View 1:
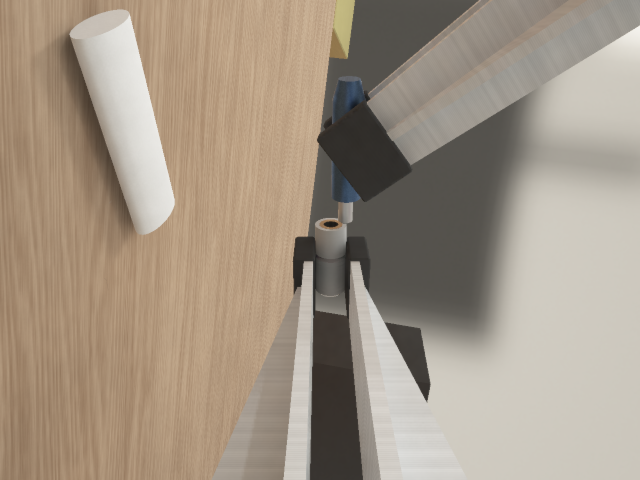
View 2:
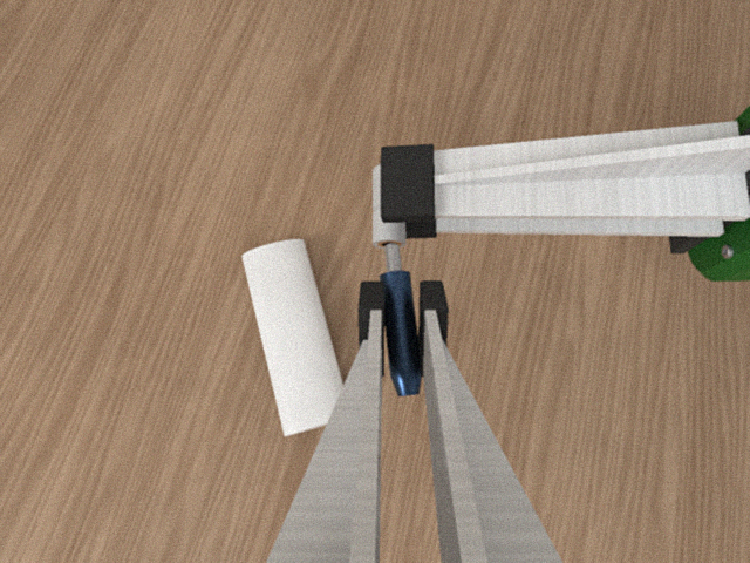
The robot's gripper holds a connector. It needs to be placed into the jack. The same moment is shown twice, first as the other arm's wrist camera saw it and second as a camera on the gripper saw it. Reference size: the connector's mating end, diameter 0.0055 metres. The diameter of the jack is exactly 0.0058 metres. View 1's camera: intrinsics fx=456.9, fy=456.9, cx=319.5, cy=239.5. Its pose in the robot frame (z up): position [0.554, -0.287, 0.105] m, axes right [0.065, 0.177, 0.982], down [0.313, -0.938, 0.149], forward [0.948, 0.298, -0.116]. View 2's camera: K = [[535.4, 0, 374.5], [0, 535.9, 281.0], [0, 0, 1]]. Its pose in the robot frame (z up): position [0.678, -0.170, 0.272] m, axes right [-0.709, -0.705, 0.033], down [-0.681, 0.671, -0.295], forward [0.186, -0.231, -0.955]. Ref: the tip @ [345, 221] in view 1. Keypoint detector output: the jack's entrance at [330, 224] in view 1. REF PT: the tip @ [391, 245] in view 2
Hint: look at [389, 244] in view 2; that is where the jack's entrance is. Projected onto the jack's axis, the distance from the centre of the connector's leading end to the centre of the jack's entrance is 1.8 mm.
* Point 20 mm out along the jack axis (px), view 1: [331, 174]
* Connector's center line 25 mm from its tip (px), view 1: [347, 160]
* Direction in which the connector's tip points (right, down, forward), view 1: [0.00, 0.84, 0.54]
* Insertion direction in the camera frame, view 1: [0.00, 0.89, 0.45]
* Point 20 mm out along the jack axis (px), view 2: [389, 297]
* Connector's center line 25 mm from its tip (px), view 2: [399, 313]
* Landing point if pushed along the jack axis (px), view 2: [391, 240]
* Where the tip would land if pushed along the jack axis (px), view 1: [345, 225]
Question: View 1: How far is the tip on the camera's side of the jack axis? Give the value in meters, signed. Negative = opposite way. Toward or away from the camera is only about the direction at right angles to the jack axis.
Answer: 0.0011
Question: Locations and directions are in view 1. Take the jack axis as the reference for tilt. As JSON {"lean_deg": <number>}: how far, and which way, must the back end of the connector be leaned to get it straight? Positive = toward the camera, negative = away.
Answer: {"lean_deg": -6}
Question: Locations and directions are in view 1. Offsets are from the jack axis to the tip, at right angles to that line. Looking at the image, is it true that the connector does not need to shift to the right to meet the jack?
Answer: Yes
